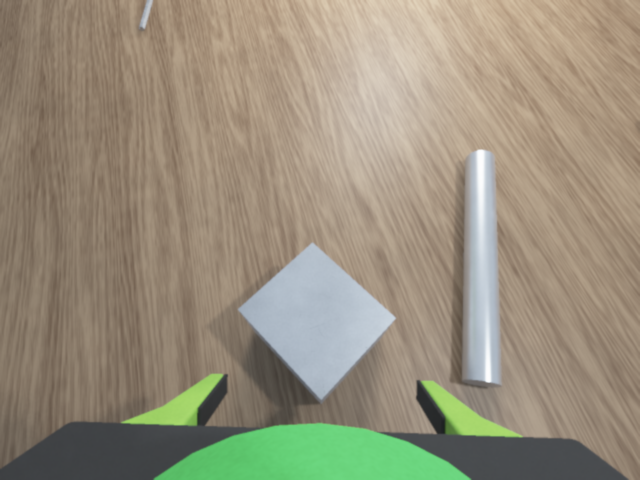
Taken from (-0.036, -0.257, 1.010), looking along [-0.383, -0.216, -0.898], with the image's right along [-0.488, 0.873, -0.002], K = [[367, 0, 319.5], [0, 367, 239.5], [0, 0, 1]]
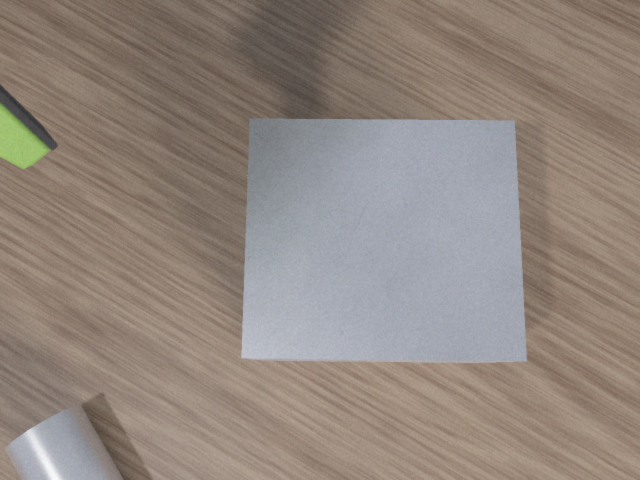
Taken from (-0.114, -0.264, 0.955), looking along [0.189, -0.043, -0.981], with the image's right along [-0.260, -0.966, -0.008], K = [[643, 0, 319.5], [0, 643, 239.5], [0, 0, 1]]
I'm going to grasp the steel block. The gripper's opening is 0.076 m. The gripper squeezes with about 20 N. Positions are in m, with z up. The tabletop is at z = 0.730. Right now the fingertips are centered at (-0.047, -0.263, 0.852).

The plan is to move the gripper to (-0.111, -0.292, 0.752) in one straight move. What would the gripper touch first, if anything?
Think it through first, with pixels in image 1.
Path of the gripper's tip: (321, 386) to (329, 294)
Height above the table: 0.122 m to 0.022 m
After 0.073 m, a finger hits the steel block at (261, 323).
Answer: The steel block

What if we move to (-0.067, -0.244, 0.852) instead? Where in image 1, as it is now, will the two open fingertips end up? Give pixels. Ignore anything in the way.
(293, 363) and (478, 369)

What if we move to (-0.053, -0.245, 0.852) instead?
(273, 393) and (464, 399)
